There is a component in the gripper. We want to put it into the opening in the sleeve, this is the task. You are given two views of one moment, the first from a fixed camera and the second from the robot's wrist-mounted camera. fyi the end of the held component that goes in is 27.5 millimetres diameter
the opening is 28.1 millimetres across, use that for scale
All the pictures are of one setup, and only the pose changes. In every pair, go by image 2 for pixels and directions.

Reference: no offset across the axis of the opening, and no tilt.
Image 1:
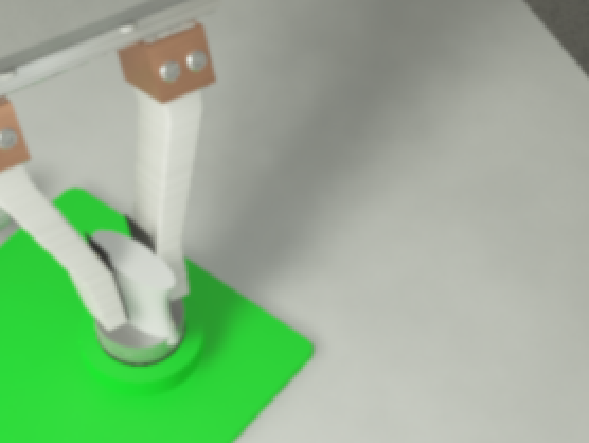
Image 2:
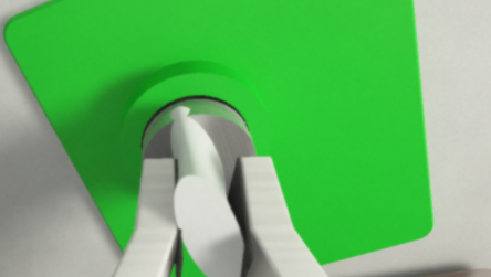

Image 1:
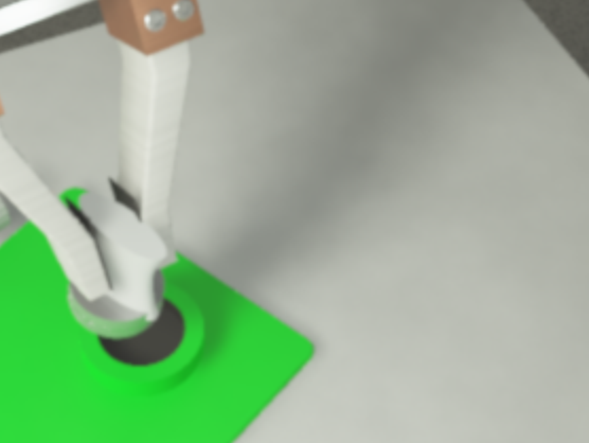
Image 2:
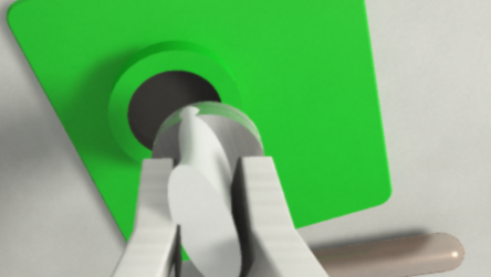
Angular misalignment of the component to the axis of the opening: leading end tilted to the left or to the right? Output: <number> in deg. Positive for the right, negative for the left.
+6
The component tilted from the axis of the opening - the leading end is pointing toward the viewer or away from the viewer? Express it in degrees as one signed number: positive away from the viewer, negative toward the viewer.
+5
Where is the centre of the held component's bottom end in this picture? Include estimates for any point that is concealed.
(207, 149)
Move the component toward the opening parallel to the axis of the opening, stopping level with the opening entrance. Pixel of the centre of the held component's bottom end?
(199, 114)
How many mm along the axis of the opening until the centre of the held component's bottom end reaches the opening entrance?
21 mm

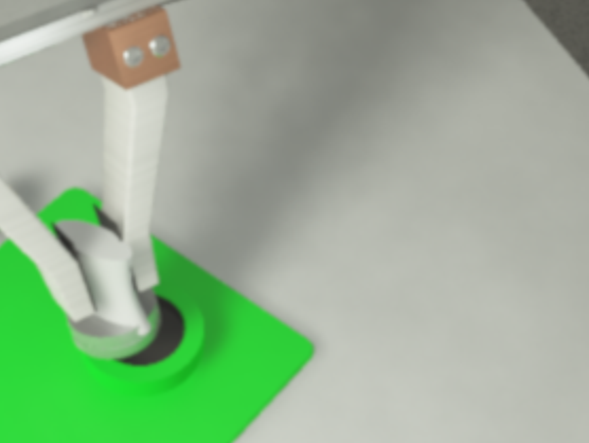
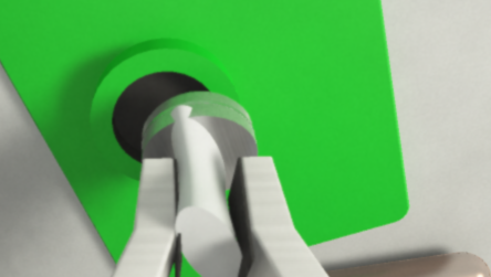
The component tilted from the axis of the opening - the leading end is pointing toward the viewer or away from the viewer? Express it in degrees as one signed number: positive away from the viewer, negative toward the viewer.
-15
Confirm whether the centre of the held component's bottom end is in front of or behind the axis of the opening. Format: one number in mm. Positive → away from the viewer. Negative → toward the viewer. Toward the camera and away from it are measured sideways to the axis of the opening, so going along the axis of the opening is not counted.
+2
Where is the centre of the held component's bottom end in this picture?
(196, 132)
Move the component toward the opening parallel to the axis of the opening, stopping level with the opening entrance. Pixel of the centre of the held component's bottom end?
(194, 124)
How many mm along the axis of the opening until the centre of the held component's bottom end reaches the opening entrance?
5 mm

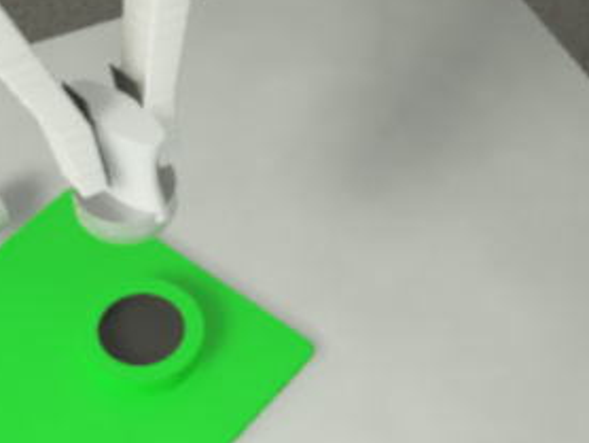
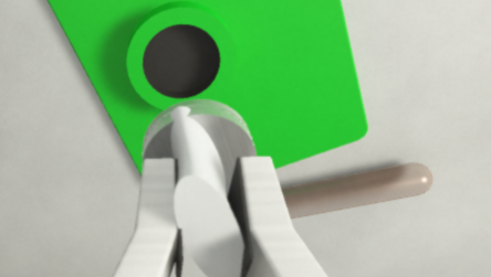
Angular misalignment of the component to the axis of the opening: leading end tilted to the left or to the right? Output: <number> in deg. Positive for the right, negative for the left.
0
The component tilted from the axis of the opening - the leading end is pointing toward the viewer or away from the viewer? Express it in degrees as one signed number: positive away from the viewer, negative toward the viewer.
0
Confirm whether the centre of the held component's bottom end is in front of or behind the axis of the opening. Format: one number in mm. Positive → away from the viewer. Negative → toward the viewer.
0
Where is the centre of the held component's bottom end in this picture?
(196, 145)
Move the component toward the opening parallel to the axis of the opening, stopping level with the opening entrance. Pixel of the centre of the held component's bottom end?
(181, 62)
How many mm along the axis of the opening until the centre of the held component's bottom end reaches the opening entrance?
60 mm

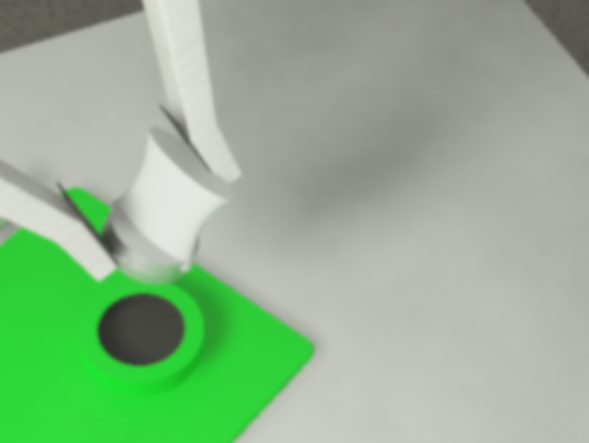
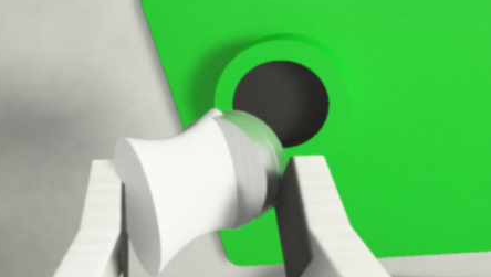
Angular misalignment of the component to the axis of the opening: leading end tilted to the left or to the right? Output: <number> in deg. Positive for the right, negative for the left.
+26
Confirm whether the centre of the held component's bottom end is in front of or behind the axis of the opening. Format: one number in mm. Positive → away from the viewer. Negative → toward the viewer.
+4
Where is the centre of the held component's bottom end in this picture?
(240, 163)
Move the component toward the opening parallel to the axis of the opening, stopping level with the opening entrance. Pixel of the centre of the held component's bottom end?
(261, 114)
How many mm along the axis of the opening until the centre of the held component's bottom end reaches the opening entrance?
33 mm
